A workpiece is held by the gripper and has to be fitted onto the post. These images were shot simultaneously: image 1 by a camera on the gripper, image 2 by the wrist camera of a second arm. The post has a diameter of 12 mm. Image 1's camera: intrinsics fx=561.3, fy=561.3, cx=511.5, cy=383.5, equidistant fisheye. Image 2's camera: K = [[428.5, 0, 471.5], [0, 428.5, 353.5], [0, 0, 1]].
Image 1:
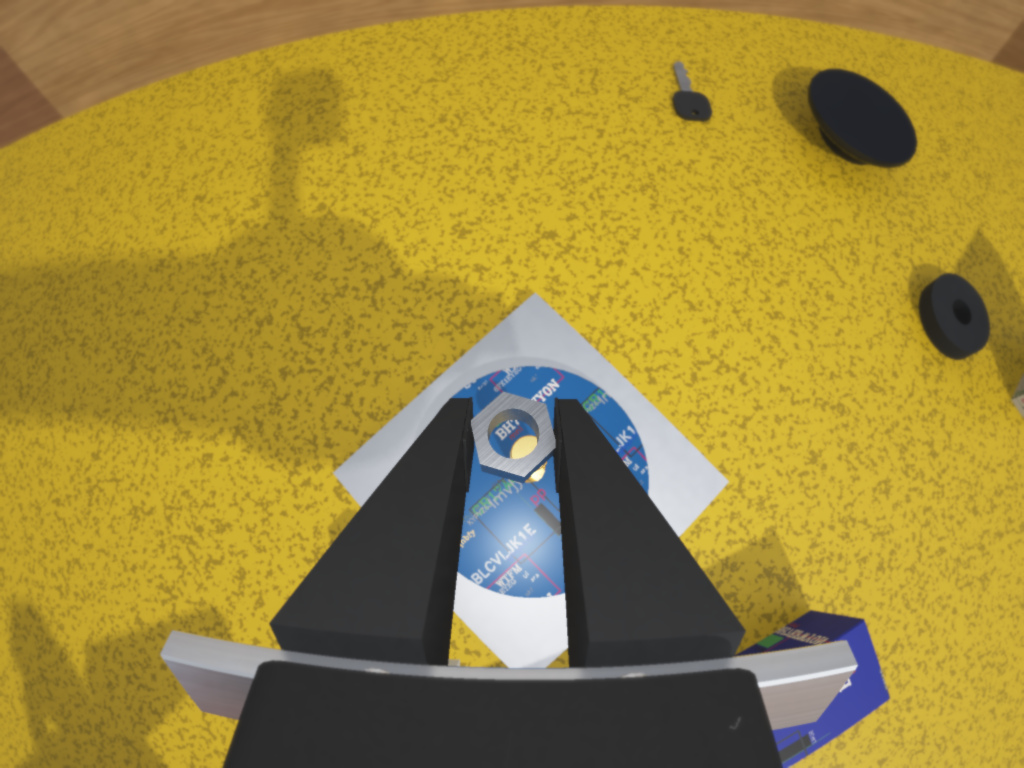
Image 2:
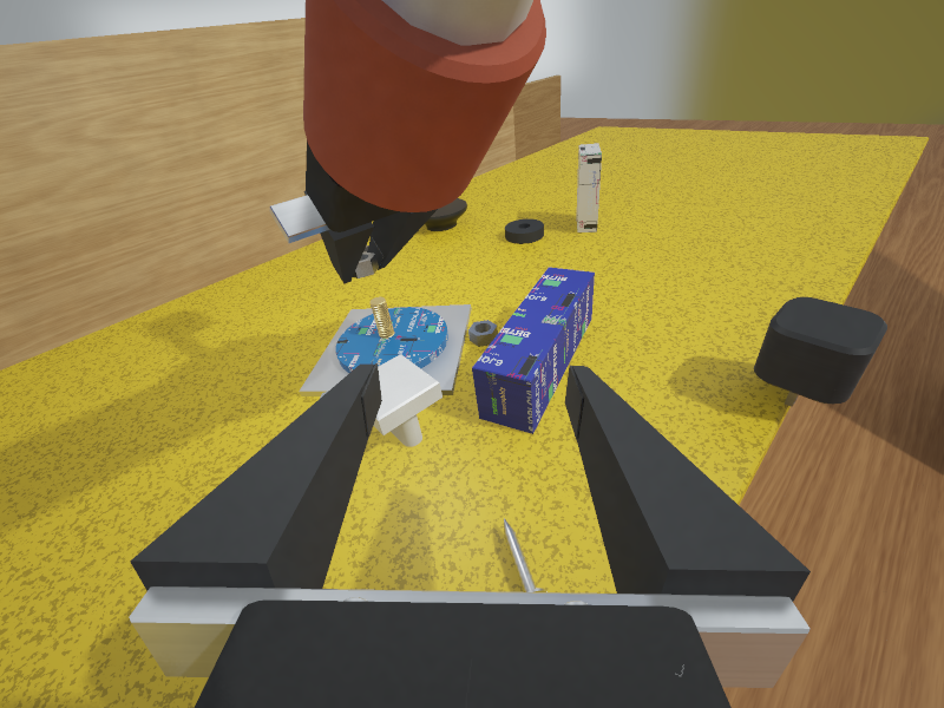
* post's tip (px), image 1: (529, 453)
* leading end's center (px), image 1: (513, 443)
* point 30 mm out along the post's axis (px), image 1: (531, 434)
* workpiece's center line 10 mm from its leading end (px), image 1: (513, 433)
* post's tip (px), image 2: (377, 300)
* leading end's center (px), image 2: (363, 272)
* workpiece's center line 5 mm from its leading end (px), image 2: (361, 265)
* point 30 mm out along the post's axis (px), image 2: (366, 262)
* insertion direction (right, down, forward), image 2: [0.11, 0.79, 0.60]
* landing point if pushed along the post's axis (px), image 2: (372, 303)
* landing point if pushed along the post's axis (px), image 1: (514, 457)
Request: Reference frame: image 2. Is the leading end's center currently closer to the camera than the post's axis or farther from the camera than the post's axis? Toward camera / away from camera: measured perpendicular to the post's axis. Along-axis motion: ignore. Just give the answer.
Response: closer
